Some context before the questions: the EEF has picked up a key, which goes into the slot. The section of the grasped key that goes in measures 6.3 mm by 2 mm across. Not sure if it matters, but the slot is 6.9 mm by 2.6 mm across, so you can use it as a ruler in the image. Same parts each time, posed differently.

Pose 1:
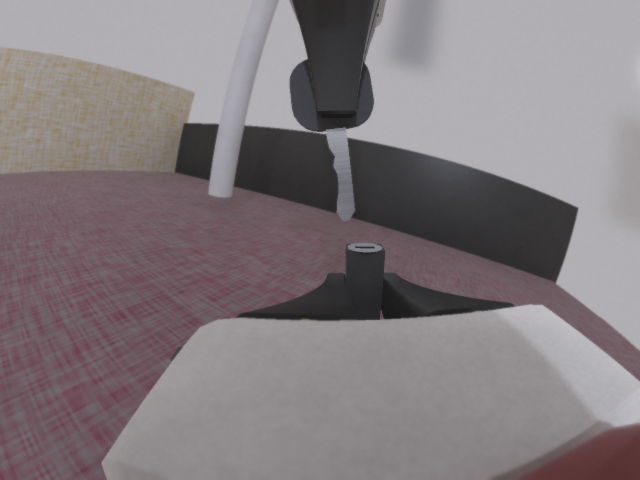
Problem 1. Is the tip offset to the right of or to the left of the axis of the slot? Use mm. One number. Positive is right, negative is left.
-6.5
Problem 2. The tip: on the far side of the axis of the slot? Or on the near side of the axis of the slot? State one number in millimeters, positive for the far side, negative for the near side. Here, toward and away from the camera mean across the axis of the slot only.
-7.5

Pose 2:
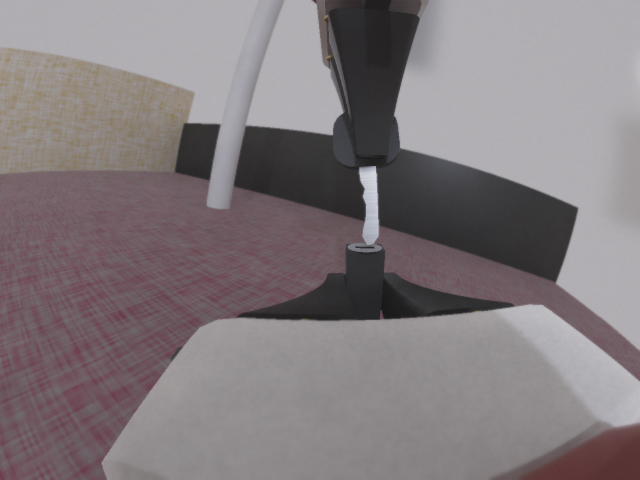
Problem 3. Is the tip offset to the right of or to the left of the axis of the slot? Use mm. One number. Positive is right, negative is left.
1.9
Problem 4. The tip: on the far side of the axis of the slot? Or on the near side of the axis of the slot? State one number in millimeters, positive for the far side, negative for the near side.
0.3

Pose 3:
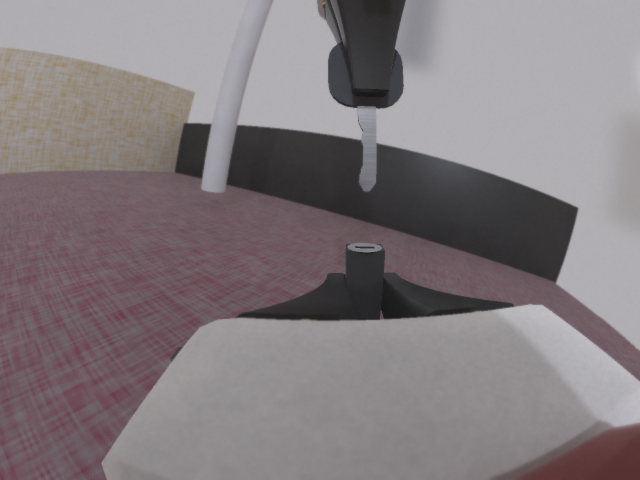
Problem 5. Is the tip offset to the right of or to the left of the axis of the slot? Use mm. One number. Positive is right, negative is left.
0.0
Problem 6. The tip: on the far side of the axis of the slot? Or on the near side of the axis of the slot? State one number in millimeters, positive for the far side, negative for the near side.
0.0

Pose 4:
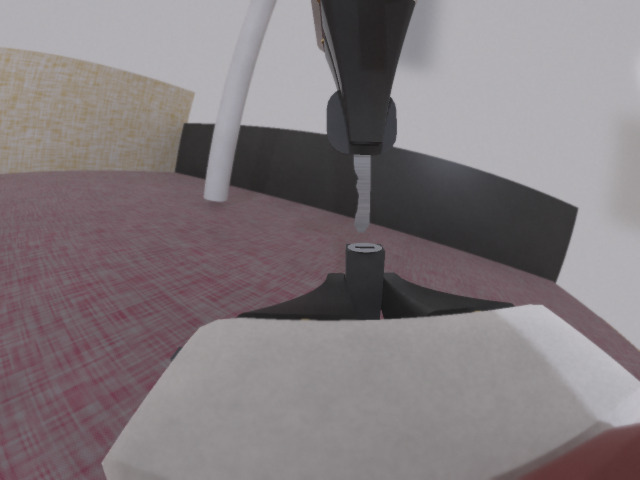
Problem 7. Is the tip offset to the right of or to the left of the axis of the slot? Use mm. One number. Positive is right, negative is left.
-1.7
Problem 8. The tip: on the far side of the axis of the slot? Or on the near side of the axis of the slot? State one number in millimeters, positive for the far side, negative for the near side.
8.7

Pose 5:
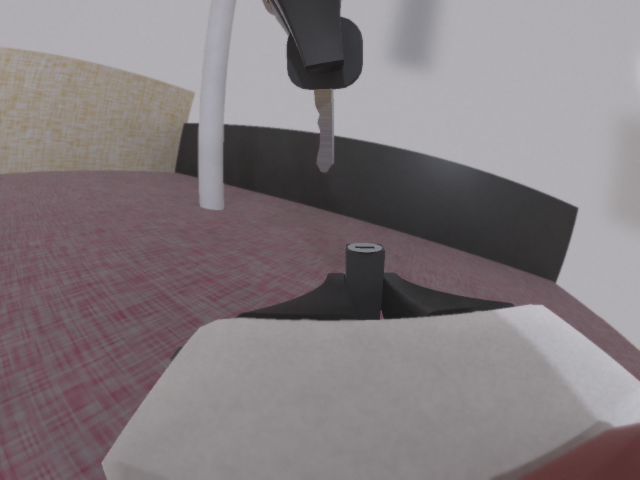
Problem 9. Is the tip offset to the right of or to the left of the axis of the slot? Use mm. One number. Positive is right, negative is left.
-14.6
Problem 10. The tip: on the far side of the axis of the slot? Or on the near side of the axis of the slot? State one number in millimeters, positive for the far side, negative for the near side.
4.5
